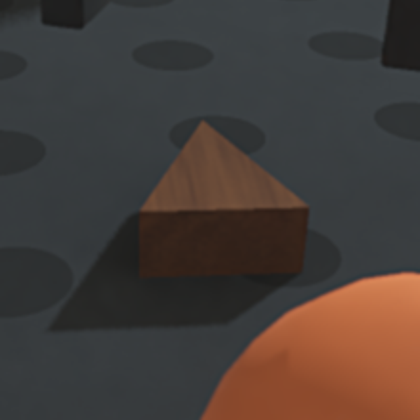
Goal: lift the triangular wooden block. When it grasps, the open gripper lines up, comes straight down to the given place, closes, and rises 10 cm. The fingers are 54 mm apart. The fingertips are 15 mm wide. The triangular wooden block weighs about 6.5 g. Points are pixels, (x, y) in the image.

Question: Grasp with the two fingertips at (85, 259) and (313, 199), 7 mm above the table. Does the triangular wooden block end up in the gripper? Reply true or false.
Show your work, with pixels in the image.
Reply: Way in: clear.
The fingers overlap it by 8 mm from their tips.
Width at the pads: 30 mm
Once gripped, the pads press on it head-on.
Weight: about 6.5 g
Center of mass: (215, 208), 7 mm horizontally from the middle of where it's gripped
The pads can hold that.
Answer: true
